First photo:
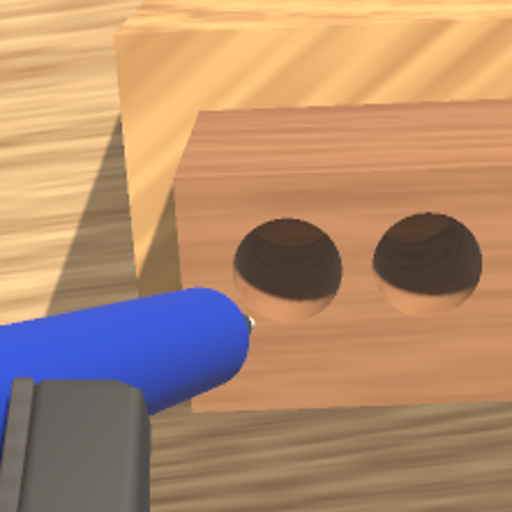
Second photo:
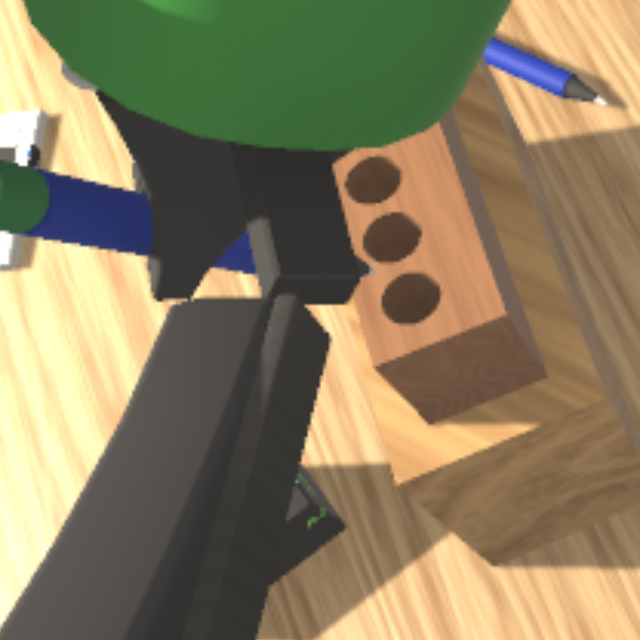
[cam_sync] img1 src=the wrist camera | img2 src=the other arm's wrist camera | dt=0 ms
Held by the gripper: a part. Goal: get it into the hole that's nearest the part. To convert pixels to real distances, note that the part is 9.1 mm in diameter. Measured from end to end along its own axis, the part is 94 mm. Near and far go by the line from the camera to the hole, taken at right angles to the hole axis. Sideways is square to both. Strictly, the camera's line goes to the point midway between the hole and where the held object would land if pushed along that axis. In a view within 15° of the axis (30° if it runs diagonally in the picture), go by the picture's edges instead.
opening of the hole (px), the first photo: (287, 271)
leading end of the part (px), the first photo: (250, 323)
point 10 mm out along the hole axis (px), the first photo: (285, 301)
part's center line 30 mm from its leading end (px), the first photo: (132, 359)
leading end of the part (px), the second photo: (373, 271)
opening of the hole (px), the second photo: (411, 297)
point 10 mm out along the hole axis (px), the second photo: (394, 277)
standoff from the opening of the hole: 19.9 mm
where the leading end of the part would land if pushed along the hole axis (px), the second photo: (408, 313)
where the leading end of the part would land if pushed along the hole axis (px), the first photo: (258, 259)
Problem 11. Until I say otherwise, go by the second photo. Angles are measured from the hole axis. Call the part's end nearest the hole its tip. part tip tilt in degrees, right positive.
19
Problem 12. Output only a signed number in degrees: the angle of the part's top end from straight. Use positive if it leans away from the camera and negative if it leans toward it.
-9
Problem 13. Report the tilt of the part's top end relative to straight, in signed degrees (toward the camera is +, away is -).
+9°
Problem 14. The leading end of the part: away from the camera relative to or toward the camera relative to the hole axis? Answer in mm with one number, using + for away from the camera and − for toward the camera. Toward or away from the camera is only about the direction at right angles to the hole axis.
-2.7
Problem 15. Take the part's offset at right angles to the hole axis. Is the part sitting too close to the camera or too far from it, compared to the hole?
Too close
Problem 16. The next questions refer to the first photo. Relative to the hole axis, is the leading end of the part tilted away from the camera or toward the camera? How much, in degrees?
away, 14°
